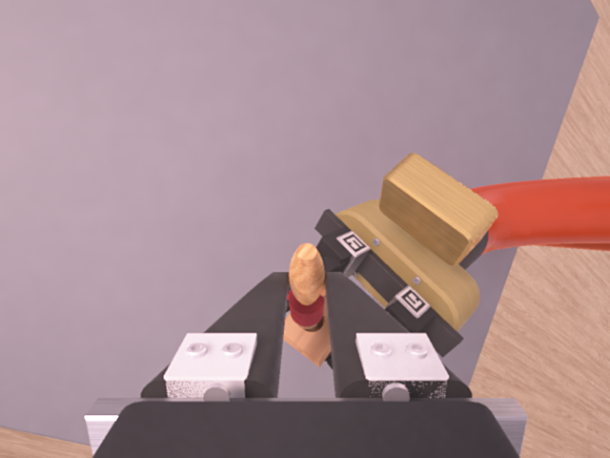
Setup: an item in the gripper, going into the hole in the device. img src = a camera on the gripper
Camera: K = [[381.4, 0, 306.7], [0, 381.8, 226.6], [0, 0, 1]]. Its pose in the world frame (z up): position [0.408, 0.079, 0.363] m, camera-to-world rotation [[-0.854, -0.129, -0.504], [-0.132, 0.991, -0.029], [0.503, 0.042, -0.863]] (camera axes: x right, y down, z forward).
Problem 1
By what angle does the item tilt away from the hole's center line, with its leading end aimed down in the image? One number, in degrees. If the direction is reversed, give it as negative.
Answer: 21

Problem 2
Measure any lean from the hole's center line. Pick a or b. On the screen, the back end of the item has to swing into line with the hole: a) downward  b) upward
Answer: a

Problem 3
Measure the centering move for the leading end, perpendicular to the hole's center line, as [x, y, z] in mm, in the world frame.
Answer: [-2.0, 0.1, 1.3]

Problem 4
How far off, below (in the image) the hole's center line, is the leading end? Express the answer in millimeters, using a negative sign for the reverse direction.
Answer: -0.5

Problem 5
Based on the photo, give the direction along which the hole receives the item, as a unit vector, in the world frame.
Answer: [-0.52, 0.24, -0.82]

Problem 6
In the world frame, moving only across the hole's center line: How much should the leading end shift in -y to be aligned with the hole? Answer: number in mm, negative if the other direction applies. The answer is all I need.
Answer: -0.1

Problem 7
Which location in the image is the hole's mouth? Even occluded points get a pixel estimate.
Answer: [311, 319]

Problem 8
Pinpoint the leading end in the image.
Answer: [306, 317]

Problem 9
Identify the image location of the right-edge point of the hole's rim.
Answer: [324, 319]

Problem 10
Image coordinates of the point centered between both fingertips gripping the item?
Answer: [306, 275]

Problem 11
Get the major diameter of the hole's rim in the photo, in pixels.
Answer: 26 px

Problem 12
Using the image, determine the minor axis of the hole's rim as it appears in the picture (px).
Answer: 25 px

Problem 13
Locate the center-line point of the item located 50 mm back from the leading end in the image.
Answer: [306, 262]

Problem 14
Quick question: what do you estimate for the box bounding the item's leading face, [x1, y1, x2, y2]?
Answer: [295, 306, 318, 329]

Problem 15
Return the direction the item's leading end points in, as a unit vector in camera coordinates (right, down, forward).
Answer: [0.00, 0.60, 0.80]

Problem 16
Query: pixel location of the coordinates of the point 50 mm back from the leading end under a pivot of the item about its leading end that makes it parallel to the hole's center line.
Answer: [306, 312]
